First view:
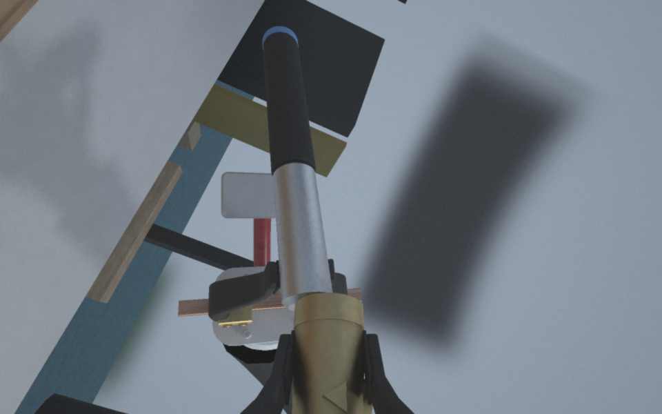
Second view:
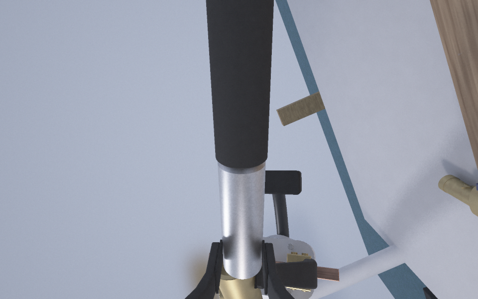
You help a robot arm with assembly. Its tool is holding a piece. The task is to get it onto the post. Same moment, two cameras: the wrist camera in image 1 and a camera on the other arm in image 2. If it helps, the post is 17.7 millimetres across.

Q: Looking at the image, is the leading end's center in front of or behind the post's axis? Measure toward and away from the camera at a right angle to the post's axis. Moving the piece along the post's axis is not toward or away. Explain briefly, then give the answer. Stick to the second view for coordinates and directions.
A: The second view: leading end at (231, 257), post at (242, 264)
The first view: leading end at (329, 306), post at (308, 305)
Let g be the gap along the axis, d the offset away from the second view's camera, and s the offset to the right in the second view
s ≈ -5.3 mm
In the second view it looks -3.1 mm out along the axis: 0.63 g - 0.77 d - 0.03 s = -3.1
In the first view it looks 1.1 mm out along the axis: 0.97 g - 0.23 d - 0.06 s = 1.1
Solving: g = 2.2 mm, d = 6.1 mm
Answer: behind

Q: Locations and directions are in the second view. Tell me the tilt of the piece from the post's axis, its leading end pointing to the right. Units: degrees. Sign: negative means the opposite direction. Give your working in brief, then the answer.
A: Leading end at (231, 257)
30 mm back along its center line: (242, 291)
If it were straight, that would be at (232, 297)
The difference has a component of 9.5 px to the right
At about 1.84 px/mm, that's 9.5 / 1.84 = 5.2 mm
Its back end leans asin(5.2 / 30) = 10° that way, so its leading end points to the left
Answer: -10

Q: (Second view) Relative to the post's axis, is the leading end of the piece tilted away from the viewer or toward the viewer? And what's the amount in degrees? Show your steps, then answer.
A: Leading end at (231, 257)
30 mm back along its center line: (242, 291)
If it were straight, that would be at (232, 297)
The difference has a component of 4.6 px away from the viewer
At about 1.77 px/mm, that's 4.6 / 1.77 = 2.6 mm
Its back end leans asin(2.6 / 30) = 5° that way, so its leading end points toward the viewer
Answer: 5 degrees toward
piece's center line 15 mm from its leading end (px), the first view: (328, 354)
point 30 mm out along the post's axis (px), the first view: (319, 407)
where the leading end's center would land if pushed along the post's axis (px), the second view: (231, 254)
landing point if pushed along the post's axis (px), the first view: (328, 299)

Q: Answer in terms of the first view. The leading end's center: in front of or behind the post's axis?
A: in front

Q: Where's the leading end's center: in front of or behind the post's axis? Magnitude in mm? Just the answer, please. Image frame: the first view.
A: 4.2 mm in front

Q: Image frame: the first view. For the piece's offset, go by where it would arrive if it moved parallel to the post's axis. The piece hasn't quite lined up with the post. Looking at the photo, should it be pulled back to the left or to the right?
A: It should be pulled back to the left.

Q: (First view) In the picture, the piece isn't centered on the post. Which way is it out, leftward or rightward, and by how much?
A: Rightward, 6.8 mm
